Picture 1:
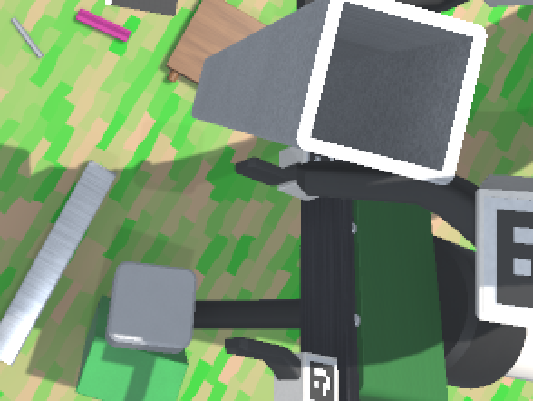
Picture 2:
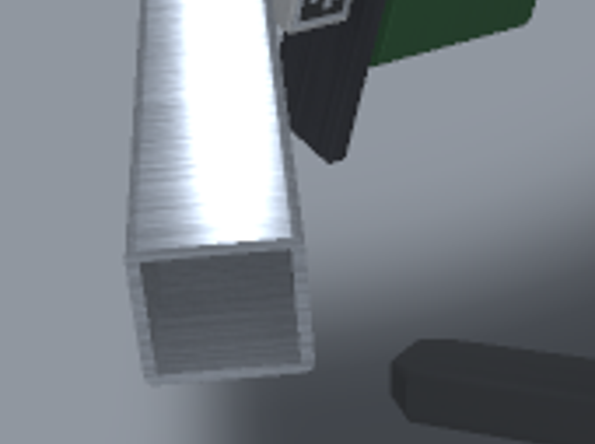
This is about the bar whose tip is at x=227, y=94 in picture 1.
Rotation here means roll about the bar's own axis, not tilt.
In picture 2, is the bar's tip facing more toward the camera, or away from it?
Toward
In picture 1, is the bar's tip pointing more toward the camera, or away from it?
Away
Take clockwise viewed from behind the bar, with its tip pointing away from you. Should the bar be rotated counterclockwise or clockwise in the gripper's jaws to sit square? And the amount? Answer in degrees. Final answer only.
15° counterclockwise
